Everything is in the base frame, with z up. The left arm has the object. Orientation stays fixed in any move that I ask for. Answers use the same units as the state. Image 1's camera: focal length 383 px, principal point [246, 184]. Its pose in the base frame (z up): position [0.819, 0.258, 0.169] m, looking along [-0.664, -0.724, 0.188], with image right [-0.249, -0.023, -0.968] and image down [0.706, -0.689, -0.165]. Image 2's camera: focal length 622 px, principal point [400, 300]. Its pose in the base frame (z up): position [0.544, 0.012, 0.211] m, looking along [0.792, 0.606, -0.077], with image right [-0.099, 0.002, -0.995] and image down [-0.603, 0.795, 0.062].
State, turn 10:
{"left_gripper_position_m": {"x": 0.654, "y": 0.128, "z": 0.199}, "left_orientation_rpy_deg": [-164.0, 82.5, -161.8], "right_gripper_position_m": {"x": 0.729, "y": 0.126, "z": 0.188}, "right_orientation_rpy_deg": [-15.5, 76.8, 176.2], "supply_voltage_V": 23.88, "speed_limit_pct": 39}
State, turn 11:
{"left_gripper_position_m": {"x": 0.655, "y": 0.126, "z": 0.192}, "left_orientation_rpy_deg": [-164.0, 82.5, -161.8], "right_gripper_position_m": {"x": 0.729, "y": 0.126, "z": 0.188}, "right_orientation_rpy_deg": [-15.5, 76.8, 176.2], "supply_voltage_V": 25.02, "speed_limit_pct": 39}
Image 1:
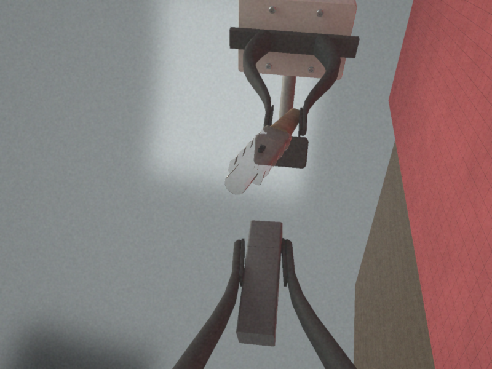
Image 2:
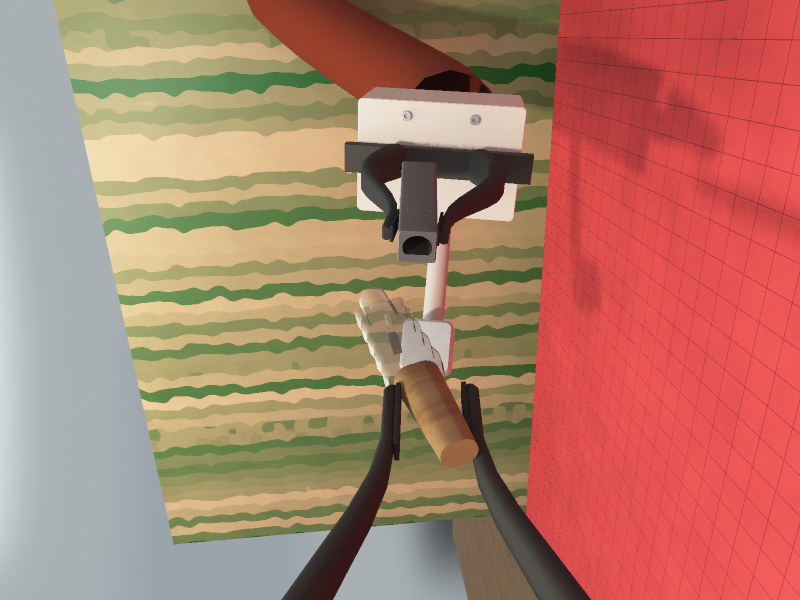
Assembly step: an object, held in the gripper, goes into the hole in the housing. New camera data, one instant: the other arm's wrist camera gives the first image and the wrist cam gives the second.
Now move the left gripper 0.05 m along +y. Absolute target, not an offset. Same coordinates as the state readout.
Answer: {"x": 0.655, "y": 0.176, "z": 0.192}
